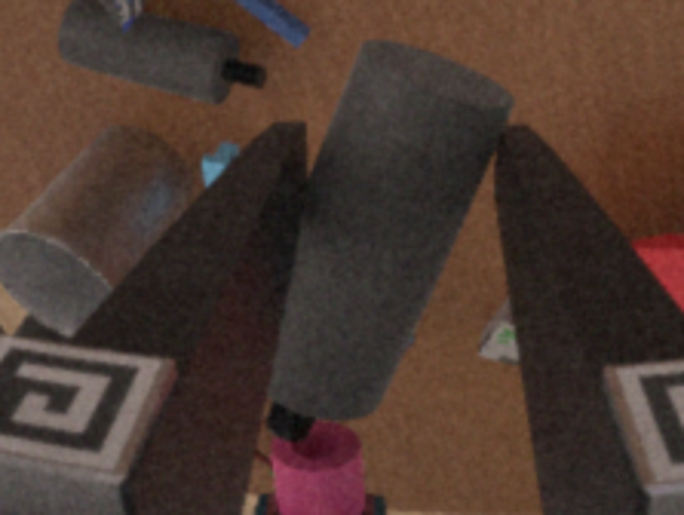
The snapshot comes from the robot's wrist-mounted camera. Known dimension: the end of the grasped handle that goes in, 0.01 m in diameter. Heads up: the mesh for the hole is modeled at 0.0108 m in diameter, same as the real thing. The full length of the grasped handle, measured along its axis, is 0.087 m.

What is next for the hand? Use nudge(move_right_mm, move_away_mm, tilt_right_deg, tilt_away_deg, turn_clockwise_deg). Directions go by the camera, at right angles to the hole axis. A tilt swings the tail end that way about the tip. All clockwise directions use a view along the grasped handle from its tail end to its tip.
nudge(5.9, 1.1, -22, 4, 0)
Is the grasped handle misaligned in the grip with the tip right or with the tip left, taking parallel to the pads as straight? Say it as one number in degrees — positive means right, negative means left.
-20
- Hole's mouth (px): [316, 445]
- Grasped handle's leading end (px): [286, 428]
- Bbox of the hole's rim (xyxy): [290, 431, 341, 459]
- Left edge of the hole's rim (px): [290, 446]
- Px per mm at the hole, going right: 4.7
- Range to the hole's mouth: 21.0 cm
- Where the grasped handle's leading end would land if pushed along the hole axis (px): [288, 449]
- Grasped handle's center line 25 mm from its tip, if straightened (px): [277, 332]
